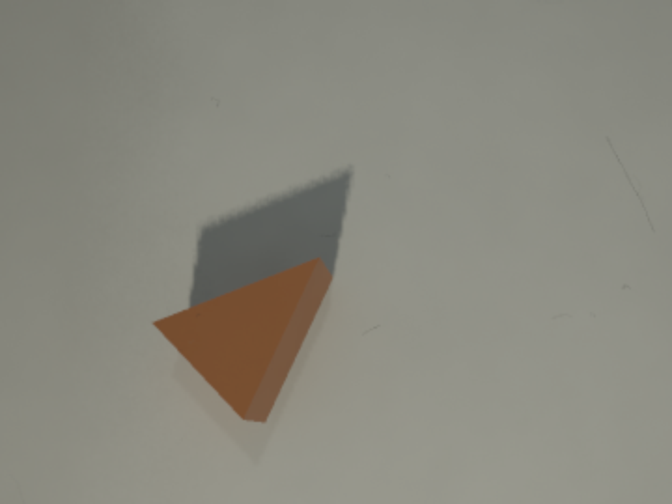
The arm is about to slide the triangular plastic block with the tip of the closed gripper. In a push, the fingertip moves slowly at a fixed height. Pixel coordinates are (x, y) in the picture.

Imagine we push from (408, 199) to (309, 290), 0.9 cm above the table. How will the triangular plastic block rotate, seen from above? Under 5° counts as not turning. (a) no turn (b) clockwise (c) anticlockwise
a
